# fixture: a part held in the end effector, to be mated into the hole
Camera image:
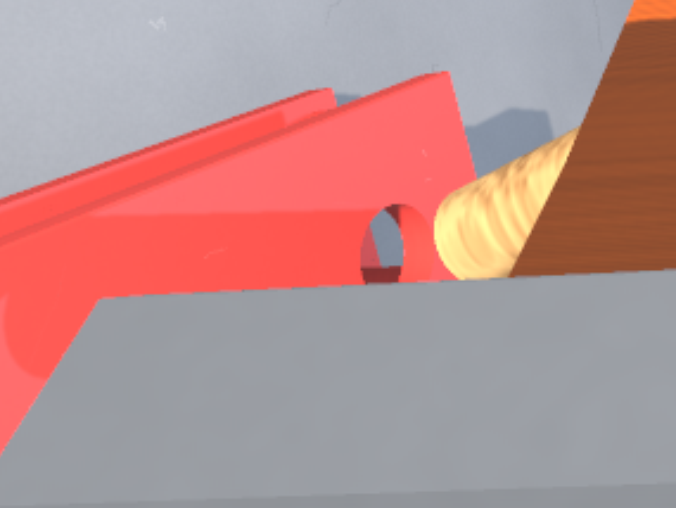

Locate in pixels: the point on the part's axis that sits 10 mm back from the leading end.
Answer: (517, 217)
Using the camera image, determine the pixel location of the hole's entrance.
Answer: (398, 255)
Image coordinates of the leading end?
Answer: (477, 235)
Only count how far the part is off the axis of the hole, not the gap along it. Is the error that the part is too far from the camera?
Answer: Yes
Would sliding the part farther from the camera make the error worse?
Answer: Yes
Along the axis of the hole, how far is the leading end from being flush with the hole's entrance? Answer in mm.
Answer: 13 mm
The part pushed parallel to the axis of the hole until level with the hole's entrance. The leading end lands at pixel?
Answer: (414, 238)
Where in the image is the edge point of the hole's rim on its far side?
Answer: (434, 253)
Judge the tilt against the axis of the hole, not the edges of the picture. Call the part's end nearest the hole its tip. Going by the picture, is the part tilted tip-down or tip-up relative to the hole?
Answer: tip-down
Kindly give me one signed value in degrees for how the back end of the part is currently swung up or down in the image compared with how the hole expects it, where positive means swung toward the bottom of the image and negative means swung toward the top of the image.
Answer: -13°
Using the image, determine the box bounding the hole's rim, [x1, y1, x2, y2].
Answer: [360, 203, 434, 307]
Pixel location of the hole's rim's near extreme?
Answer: (360, 256)
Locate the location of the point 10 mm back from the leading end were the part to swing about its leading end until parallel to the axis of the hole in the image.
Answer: (531, 233)
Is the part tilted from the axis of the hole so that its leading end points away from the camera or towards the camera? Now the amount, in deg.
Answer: Away, 15 degrees
